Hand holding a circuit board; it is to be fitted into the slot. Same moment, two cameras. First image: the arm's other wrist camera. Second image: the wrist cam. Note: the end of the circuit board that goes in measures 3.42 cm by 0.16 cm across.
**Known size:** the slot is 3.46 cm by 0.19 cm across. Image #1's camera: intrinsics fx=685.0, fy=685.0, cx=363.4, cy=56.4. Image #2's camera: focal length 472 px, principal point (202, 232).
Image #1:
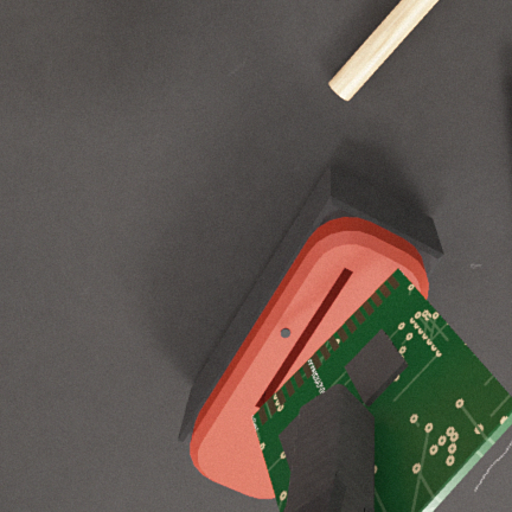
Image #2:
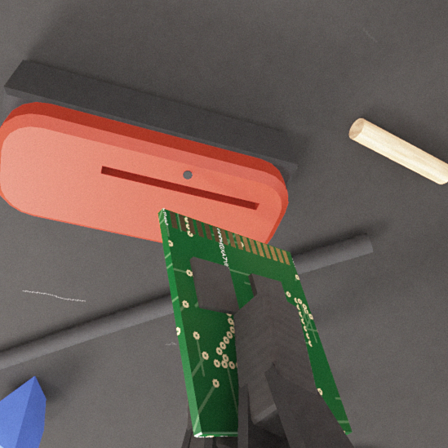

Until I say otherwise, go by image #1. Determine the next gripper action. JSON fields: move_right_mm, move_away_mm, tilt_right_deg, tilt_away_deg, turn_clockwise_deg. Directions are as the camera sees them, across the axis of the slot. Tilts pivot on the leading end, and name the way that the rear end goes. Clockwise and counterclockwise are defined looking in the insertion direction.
{"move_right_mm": -4.7, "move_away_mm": 8.6, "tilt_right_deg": -17, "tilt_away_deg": 5, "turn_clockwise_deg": -20}
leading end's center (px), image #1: (329, 342)
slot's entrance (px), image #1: (302, 340)
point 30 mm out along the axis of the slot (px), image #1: (297, 473)
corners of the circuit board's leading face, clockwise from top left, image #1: (397, 266), (403, 272), (257, 421), (251, 416)
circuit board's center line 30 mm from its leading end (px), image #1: (397, 468)
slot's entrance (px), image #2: (182, 188)
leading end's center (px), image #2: (230, 233)
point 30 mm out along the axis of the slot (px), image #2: (183, 292)
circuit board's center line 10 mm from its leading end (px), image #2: (242, 277)
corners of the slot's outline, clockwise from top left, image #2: (102, 165), (259, 203), (256, 210), (100, 173)
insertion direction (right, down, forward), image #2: [-0.04, -0.63, 0.77]
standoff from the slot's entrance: 12 mm
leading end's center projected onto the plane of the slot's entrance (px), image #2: (225, 199)
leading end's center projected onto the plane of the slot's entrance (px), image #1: (328, 300)
